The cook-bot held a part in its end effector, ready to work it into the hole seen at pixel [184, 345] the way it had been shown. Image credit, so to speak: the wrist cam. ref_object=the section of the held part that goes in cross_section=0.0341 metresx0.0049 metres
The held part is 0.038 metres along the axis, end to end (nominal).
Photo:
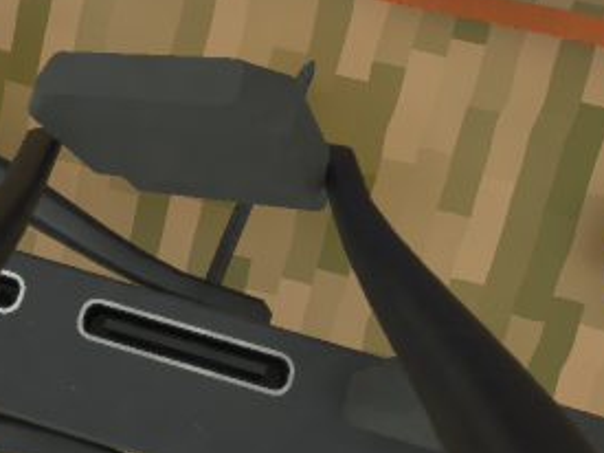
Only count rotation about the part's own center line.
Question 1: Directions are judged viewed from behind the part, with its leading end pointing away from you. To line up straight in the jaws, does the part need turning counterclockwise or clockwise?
Counterclockwise
